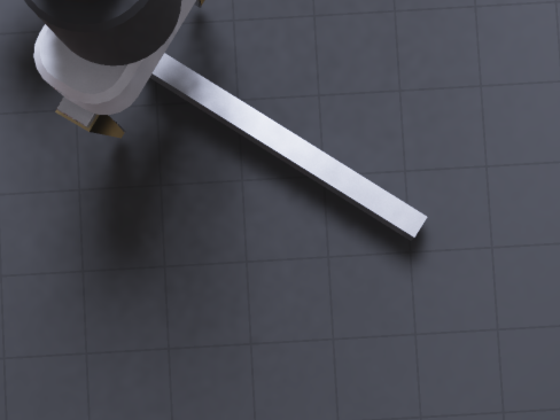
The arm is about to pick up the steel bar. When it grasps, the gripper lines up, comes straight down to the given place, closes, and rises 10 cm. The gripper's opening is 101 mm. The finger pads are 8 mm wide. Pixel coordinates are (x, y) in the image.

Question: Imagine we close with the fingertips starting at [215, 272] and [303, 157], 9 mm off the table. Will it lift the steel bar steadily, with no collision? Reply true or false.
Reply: false
